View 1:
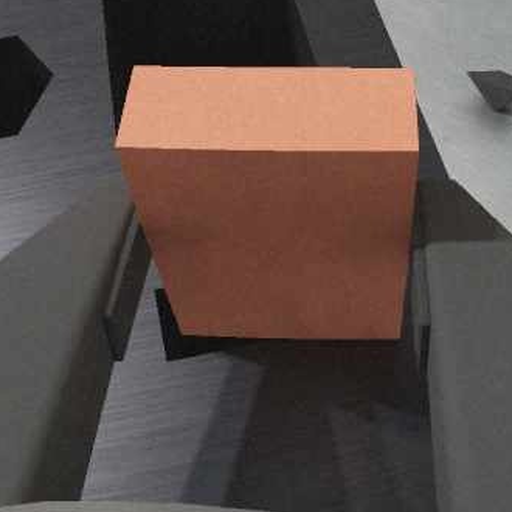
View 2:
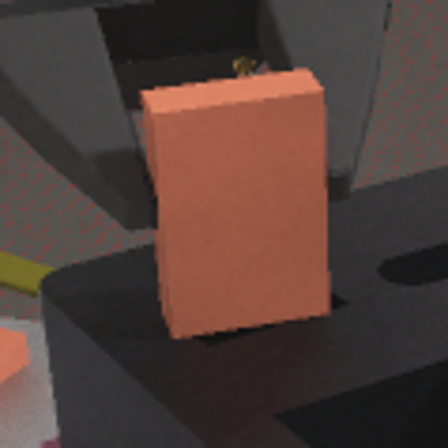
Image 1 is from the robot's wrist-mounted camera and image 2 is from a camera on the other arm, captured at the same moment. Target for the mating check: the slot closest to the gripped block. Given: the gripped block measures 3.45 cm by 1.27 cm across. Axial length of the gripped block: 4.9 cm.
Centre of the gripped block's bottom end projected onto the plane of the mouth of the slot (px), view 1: [291, 305]
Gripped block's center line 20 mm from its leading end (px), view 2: [240, 227]
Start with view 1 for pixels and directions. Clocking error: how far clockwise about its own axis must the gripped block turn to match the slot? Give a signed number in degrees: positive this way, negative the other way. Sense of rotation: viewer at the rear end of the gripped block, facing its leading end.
-16
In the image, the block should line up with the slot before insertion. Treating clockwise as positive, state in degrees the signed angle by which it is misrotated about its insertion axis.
+16°
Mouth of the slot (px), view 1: [265, 302]
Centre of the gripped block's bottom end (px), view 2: [245, 312]
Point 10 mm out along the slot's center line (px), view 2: [262, 270]
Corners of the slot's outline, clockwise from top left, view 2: [178, 322], [317, 282], [349, 304], [207, 346]
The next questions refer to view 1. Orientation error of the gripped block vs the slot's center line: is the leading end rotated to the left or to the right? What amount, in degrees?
1 degree left
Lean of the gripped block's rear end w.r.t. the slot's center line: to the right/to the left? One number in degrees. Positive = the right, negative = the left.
1
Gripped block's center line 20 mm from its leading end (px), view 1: [283, 239]
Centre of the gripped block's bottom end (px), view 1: [291, 303]
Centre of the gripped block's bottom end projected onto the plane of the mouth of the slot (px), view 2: [245, 315]
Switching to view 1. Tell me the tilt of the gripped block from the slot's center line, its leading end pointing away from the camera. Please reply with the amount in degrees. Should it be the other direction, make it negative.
-1
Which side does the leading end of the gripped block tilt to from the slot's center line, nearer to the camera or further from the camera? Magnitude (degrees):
1 degree nearer
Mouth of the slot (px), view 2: [264, 313]
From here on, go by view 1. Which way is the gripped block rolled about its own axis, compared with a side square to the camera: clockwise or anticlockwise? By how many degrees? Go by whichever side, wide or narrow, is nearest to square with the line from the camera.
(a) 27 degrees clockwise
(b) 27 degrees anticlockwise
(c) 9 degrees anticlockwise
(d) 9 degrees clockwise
d
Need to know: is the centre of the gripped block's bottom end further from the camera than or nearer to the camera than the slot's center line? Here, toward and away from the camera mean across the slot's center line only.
Nearer
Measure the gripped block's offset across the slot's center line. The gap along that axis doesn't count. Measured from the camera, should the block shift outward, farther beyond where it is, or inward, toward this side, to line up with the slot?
Outward
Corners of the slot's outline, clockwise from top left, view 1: [154, 289], [359, 243], [381, 312], [166, 362]
